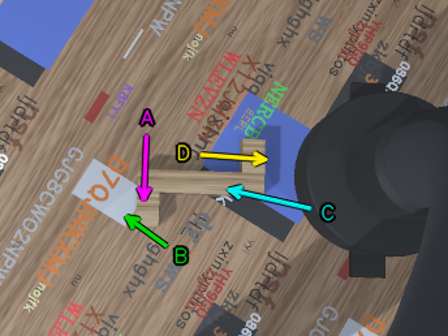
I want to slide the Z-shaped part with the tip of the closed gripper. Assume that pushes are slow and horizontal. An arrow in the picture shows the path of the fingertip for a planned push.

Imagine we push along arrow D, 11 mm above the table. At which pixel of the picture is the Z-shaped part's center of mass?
(200, 183)

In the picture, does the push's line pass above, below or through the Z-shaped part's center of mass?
Above it

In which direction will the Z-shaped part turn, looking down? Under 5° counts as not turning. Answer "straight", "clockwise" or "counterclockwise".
clockwise
